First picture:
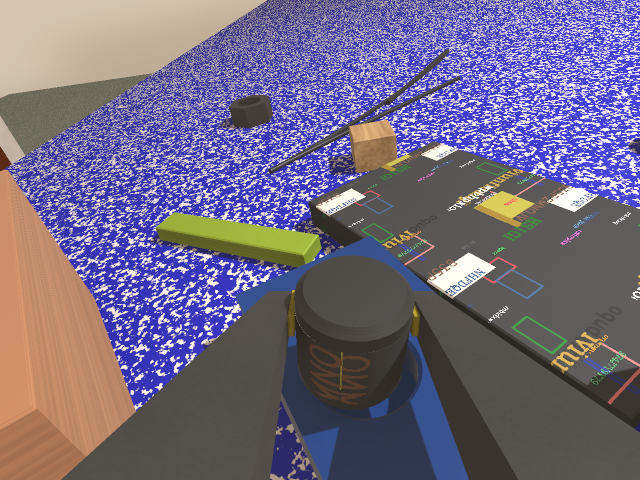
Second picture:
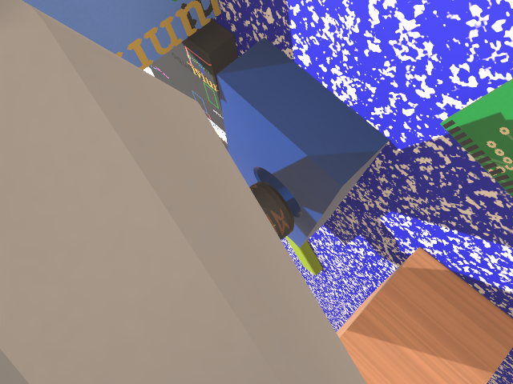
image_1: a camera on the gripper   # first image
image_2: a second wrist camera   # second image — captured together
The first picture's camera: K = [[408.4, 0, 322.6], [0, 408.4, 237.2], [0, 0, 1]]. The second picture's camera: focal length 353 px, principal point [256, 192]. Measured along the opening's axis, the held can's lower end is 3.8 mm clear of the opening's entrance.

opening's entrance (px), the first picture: [364, 366]
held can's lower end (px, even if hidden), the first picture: [349, 366]
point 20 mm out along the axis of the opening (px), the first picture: [357, 317]
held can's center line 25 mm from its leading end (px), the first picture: [353, 298]
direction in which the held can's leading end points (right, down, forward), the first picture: [0.00, 0.81, 0.59]
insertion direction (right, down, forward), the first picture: [0.15, 0.80, 0.58]
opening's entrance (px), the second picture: [276, 192]
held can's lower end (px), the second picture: [277, 204]
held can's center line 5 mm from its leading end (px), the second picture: [269, 210]
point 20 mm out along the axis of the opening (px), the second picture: [245, 221]
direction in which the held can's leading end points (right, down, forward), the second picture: [0.80, -0.53, 0.27]
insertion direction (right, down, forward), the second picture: [0.72, -0.66, 0.24]
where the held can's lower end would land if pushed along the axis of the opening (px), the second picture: [283, 198]
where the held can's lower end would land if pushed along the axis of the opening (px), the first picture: [351, 374]
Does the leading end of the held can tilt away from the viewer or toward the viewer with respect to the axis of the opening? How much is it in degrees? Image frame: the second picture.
away, 2.7 degrees
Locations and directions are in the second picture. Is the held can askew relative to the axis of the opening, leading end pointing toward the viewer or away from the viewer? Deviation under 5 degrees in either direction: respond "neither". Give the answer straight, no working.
neither
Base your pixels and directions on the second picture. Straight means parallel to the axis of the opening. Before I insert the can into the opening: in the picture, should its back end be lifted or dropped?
Dropped
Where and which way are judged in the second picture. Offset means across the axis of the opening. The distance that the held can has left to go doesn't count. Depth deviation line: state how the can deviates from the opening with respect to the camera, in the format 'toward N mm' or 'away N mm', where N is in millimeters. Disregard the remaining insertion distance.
toward 1.0 mm
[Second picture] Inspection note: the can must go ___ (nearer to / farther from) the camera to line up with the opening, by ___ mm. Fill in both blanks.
Farther from, 1.0 mm
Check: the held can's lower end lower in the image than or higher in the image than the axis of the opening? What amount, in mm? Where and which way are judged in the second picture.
lower, 4.3 mm
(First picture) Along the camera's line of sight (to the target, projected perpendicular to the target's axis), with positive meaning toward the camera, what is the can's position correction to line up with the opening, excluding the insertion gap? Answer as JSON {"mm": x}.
{"mm": -1.8}
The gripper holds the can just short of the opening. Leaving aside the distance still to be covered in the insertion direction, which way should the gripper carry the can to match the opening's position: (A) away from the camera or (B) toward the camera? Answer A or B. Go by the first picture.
A
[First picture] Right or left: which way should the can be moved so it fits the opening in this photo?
right
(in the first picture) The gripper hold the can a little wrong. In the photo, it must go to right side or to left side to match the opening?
Right side
